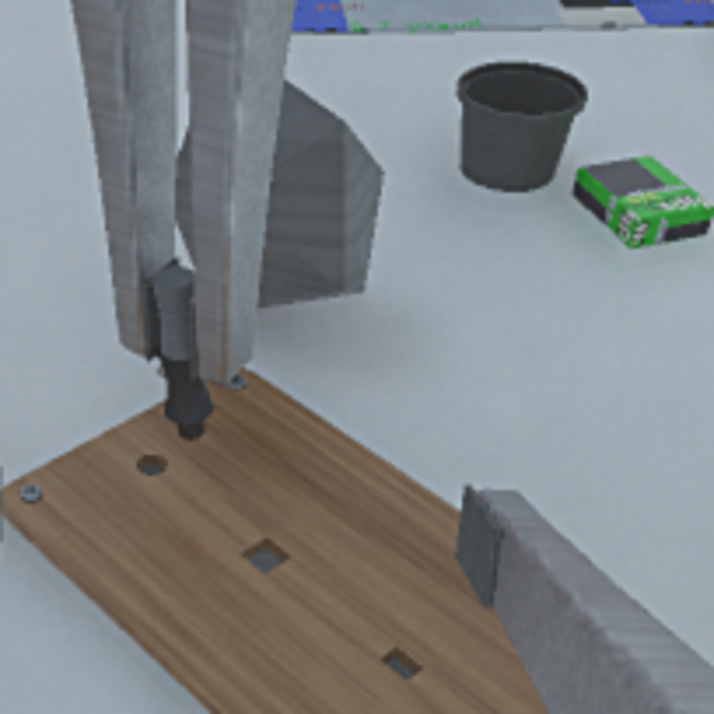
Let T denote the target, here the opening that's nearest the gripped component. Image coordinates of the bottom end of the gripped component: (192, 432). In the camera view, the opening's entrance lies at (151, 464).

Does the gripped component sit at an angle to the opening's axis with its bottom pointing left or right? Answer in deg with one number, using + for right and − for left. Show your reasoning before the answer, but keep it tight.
Bottom at (192, 432)
30 mm back along its center line: (173, 284)
If it were straight, that would be at (190, 287)
The difference has a component of 16.9 px left
At about 6.26 px/mm, that's 16.9 / 6.26 = 2.7 mm
Its tail end leans asin(2.7 / 30) = 5° that way, so its bottom points right
=> 5
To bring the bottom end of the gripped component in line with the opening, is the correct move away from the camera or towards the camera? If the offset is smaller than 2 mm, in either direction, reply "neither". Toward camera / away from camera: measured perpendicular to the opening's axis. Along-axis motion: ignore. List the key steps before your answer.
Bottom at (192, 432), opening at (151, 464)
Gap along the axis ≈ 7.7 mm
Pushed straight in, it lands at (192, 464)
Its miss has a component of 0.9 px towards the camera
Scale that way ≈ 3.69 px/mm
Offset = 0.9 / 3.69 = 0.2 mm
=> neither
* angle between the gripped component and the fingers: 6°
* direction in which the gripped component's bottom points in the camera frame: [0.11, 0.76, 0.64]
